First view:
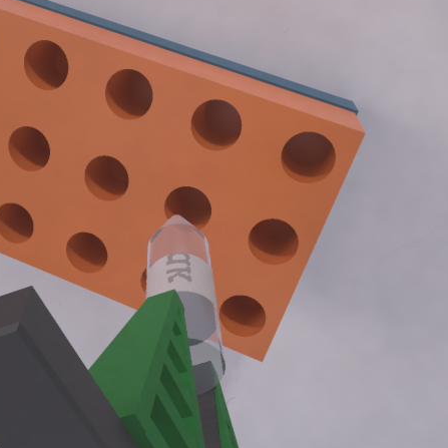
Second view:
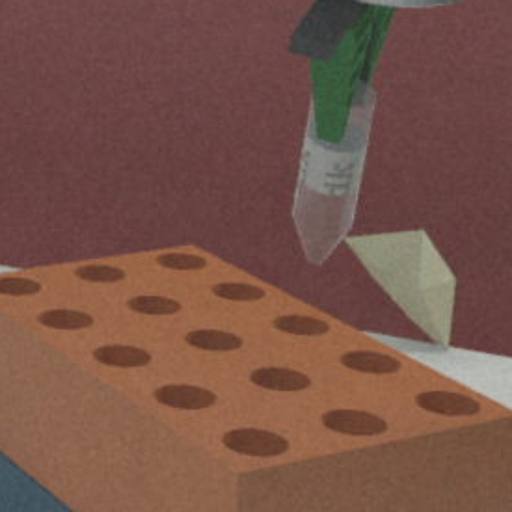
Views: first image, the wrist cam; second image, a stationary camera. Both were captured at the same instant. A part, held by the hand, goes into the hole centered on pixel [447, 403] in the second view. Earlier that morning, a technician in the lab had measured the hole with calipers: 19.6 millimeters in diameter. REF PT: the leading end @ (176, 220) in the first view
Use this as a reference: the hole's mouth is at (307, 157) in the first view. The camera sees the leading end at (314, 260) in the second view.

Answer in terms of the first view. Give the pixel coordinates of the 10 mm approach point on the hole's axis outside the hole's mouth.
(307, 164)
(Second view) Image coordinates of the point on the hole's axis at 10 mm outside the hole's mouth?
(449, 372)
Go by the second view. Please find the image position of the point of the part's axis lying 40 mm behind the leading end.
(333, 156)
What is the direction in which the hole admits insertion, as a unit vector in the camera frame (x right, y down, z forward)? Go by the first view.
[0.26, -0.30, 0.92]
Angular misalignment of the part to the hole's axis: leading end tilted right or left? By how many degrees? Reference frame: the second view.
Left, 7°
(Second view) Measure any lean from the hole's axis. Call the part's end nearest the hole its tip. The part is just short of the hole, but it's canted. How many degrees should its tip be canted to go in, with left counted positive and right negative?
-7°
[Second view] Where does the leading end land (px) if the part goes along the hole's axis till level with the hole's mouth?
(309, 376)
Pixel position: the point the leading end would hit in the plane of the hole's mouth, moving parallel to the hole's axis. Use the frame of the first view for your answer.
(199, 188)
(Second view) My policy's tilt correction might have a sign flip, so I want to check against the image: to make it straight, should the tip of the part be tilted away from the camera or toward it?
The tip should be tilted toward the camera.
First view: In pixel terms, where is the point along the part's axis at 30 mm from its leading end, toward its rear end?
(179, 276)
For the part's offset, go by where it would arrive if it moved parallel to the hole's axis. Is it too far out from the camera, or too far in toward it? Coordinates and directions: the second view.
Too far out from the camera, 8.8 mm.
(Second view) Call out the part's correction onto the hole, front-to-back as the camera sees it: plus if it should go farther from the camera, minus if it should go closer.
-8.8 mm
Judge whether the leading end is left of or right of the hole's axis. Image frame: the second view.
Left
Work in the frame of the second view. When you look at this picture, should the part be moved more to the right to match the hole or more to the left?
right
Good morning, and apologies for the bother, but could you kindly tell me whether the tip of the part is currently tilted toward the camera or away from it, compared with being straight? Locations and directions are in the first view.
Toward
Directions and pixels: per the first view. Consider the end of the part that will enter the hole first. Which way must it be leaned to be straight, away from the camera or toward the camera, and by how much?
Away from the camera, 6°
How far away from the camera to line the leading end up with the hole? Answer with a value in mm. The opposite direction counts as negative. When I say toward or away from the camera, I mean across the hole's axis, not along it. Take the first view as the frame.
-27.3
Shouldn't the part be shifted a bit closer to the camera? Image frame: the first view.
Yes
